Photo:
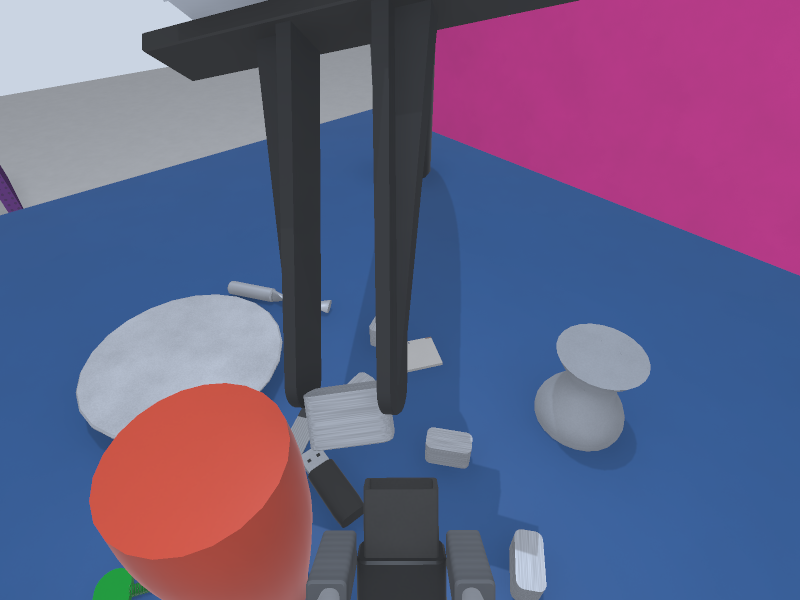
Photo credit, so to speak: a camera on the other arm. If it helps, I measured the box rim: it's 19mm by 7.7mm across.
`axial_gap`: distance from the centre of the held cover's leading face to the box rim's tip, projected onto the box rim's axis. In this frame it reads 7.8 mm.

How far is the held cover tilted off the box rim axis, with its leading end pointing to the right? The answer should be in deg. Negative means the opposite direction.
+7.5
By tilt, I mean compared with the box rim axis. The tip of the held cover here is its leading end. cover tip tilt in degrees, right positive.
7.5
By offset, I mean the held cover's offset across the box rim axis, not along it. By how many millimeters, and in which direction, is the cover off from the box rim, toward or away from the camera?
12 mm away from the camera
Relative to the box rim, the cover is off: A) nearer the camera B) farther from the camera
B
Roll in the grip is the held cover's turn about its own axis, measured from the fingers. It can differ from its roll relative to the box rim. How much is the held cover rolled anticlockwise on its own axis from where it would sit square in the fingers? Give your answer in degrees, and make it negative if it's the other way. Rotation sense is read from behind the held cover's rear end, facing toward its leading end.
+16.3
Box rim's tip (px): [400, 483]
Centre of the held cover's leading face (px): [353, 440]
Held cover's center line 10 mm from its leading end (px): [348, 405]
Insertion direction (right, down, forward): [0.01, 1.00, 0.00]
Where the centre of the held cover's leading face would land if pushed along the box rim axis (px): [354, 467]
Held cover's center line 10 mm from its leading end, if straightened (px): [353, 405]
